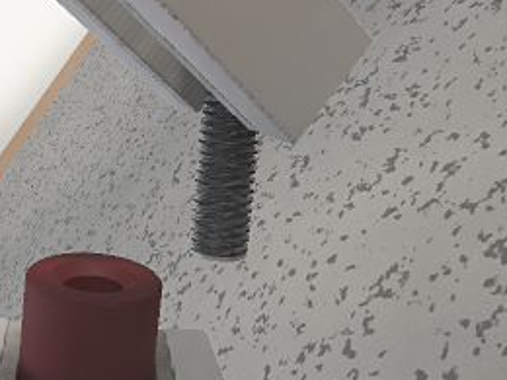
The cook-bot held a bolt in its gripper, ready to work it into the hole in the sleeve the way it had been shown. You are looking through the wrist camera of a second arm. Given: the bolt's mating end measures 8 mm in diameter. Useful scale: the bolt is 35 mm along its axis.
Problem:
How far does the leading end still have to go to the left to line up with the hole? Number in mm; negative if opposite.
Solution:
16.2

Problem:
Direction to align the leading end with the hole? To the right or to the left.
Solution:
Left

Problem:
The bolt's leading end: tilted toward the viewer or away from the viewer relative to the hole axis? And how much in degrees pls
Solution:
1° toward

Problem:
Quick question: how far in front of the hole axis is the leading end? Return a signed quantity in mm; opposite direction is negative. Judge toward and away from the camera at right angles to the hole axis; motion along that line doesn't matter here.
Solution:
4.4

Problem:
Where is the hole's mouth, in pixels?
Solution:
(94, 275)

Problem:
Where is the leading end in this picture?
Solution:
(217, 252)

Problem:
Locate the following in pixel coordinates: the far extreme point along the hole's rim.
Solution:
(97, 264)

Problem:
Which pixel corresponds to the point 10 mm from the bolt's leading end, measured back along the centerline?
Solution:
(224, 178)

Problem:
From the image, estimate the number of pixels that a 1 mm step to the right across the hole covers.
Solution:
7.1

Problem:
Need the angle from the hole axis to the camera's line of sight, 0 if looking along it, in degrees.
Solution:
69

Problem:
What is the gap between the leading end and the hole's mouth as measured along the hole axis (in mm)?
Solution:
6.8

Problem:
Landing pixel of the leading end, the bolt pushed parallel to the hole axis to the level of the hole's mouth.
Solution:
(211, 301)
